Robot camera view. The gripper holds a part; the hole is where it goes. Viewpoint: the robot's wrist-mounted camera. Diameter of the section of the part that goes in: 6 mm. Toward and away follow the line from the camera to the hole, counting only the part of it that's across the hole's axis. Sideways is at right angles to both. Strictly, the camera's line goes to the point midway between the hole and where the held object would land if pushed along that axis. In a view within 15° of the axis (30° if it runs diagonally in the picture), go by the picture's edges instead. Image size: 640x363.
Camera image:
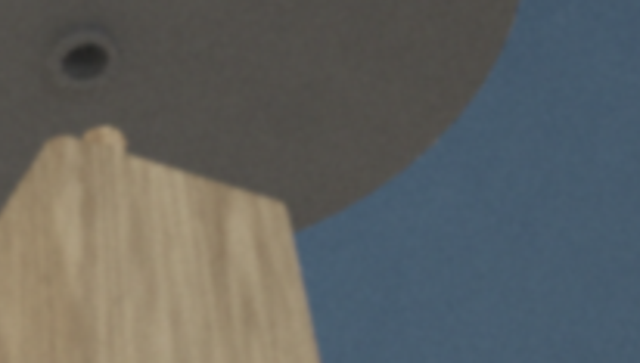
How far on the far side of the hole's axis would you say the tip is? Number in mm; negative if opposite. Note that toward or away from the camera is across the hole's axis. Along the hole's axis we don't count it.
+2.4
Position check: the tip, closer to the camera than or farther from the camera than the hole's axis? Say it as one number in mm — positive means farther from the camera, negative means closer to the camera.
+2.4
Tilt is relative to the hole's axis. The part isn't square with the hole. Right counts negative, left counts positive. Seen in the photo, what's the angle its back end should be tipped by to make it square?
-7°
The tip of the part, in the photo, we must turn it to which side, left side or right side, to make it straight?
left
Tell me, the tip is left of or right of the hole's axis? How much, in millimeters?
0.9 mm left
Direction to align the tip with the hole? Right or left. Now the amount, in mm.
0.9 mm right
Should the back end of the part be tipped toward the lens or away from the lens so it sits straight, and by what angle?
Toward the lens, 2°
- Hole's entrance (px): [85, 63]
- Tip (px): [102, 142]
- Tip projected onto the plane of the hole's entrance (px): [83, 77]
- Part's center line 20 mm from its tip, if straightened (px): [133, 242]
